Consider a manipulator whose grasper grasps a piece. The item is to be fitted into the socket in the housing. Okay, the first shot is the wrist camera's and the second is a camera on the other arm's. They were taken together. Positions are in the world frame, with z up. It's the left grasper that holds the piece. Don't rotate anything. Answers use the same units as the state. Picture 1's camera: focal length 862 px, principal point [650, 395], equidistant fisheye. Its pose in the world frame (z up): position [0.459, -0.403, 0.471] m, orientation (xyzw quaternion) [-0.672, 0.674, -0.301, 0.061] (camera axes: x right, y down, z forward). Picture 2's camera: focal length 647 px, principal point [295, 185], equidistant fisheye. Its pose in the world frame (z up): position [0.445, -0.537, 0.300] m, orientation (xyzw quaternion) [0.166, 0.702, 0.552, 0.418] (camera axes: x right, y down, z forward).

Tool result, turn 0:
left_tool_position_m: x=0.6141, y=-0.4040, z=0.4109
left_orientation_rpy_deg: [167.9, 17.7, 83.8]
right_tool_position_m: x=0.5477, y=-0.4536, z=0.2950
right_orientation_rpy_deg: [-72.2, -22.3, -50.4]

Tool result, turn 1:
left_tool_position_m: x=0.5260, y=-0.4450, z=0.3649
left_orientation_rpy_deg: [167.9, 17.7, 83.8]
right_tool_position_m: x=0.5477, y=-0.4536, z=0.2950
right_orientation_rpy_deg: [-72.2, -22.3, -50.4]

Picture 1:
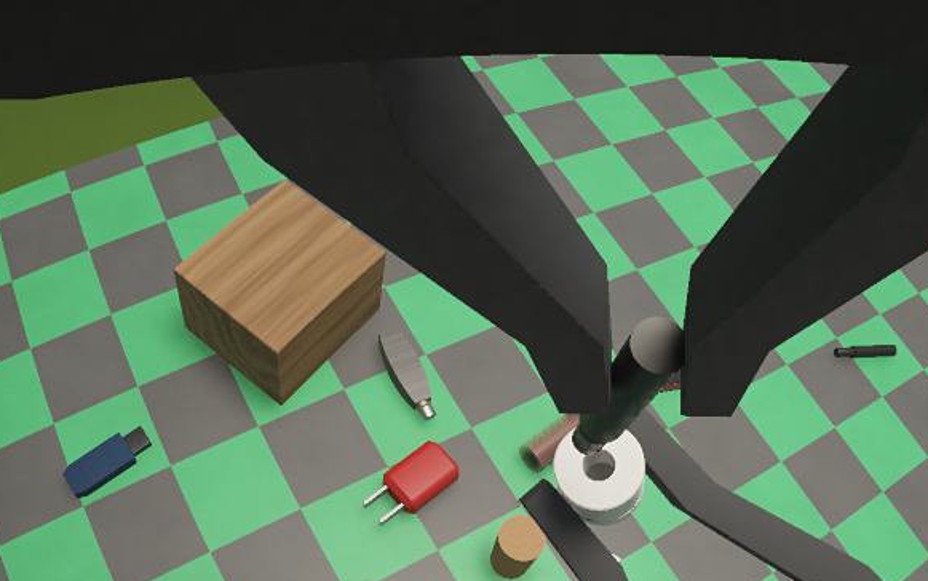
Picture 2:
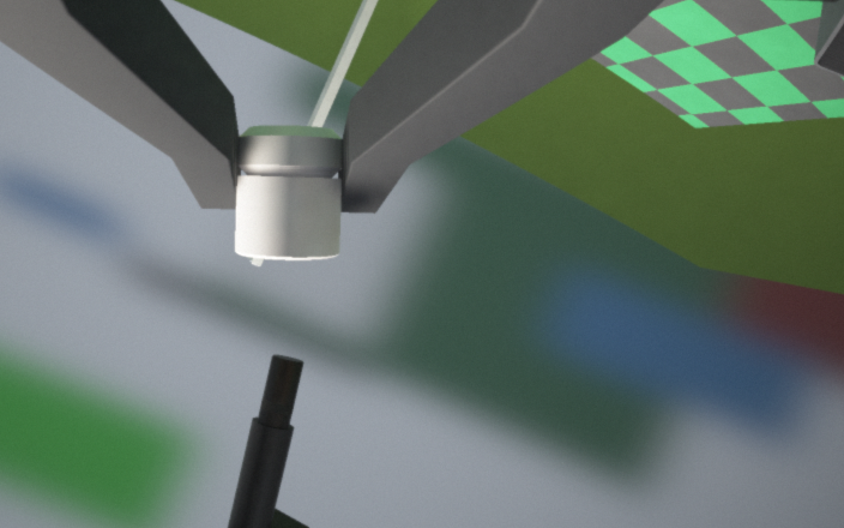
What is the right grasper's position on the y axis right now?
-0.4536
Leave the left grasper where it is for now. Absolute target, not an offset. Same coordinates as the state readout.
x=0.5260, y=-0.4450, z=0.3649
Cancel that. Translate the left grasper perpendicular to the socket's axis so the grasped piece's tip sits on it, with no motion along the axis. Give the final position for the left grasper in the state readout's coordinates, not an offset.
x=0.5256, y=-0.4461, z=0.3652
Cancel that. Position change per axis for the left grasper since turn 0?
x=-0.0881, y=-0.0410, z=-0.0460
